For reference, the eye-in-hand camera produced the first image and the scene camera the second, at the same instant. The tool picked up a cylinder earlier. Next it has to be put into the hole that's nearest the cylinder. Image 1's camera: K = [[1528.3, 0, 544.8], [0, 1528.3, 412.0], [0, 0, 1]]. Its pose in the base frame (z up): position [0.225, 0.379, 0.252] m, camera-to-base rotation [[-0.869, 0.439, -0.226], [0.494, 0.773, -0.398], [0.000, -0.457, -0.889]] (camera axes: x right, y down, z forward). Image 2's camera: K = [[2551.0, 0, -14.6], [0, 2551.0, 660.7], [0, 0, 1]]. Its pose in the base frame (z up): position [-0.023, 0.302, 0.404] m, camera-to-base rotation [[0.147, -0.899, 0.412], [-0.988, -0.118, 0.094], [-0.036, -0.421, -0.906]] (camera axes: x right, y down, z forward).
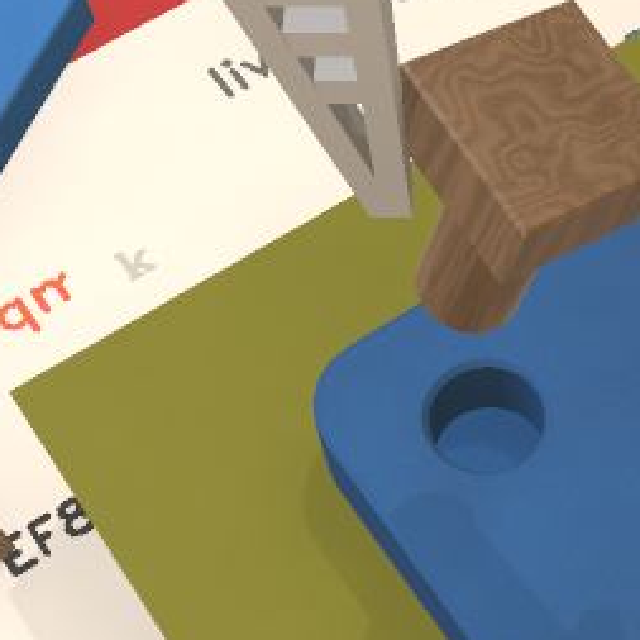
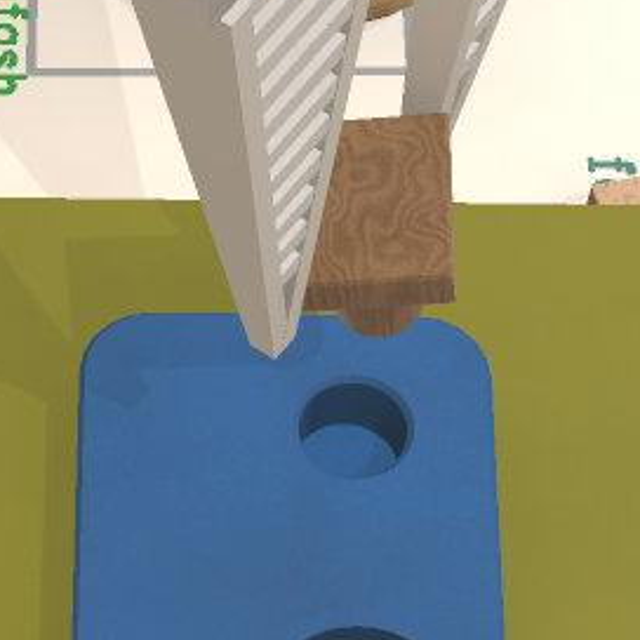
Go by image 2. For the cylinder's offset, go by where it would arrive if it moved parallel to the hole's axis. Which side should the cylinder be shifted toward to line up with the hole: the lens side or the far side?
the lens side
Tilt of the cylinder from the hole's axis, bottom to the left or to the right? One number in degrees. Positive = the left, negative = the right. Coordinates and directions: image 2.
-7.3
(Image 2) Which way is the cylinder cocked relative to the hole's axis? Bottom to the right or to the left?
Right
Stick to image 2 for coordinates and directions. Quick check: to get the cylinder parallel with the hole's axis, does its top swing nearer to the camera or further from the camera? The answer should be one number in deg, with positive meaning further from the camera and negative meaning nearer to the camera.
14.7
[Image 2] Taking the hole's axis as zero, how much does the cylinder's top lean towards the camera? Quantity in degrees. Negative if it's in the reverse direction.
14.7
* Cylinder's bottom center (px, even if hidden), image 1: (463, 294)
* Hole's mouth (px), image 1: (486, 415)
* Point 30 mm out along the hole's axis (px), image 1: (478, 307)
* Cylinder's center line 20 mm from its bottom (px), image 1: (505, 206)
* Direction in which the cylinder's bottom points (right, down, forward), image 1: [-0.28, 0.43, 0.86]
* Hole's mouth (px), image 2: (353, 426)
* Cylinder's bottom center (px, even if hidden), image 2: (380, 299)
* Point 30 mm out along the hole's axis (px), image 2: (373, 322)
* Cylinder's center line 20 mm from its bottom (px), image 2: (370, 249)
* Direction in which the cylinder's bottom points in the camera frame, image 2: [0.21, 0.20, 0.96]
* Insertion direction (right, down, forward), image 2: [0.04, 0.42, 0.91]
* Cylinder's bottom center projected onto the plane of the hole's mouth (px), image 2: (357, 417)
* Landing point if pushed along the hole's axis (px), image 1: (475, 417)
